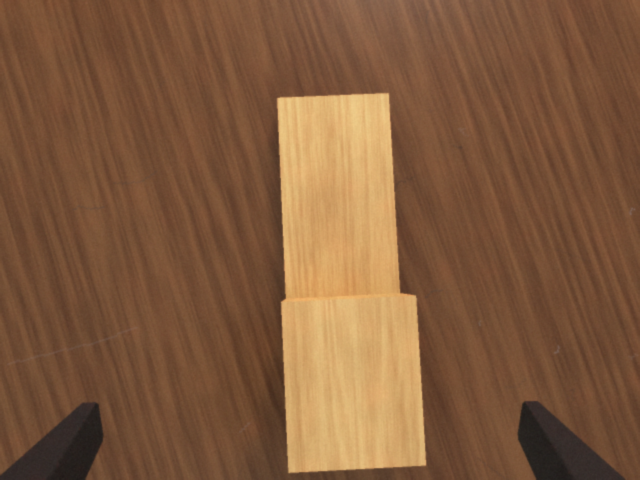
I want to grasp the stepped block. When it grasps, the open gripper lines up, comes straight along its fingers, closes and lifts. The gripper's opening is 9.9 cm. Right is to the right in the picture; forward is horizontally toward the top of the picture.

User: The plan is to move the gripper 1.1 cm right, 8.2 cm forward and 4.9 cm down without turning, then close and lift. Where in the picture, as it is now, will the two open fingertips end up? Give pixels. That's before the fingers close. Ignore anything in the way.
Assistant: (194, 131) and (494, 132)

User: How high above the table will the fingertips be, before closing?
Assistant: 3.7 cm

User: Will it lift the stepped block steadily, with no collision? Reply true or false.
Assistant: false
